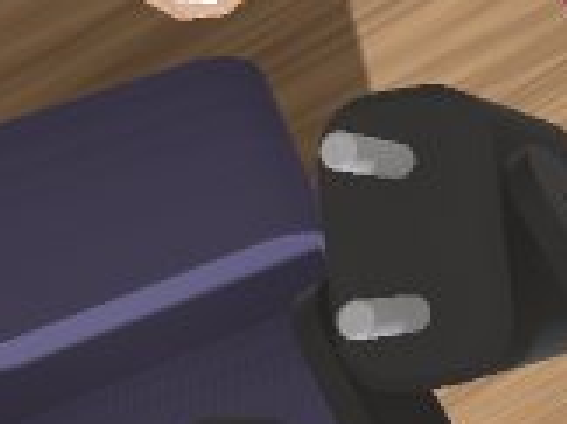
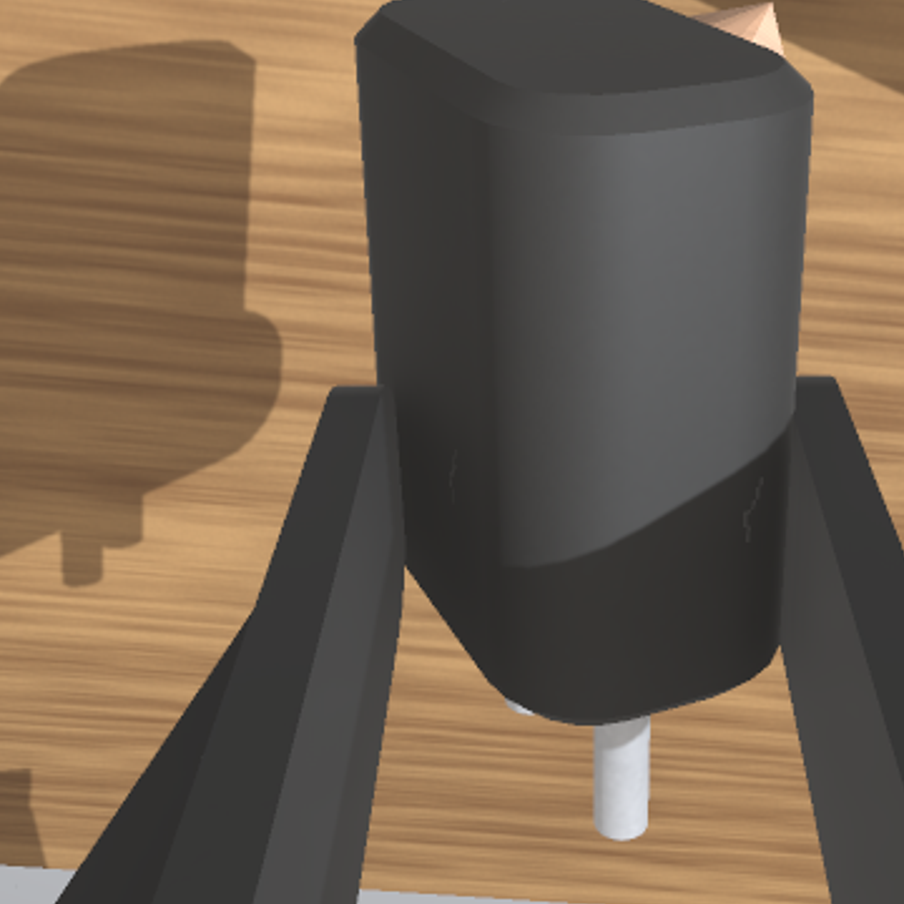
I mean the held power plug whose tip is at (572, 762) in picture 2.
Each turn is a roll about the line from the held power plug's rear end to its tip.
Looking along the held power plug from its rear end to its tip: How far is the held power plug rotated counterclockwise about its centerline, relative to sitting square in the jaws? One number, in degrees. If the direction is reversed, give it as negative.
24
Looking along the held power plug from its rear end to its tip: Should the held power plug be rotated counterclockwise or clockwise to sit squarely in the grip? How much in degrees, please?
clockwise, 24°
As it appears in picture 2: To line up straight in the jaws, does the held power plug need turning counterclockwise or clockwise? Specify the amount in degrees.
clockwise, 24°
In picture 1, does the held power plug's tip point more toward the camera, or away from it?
toward
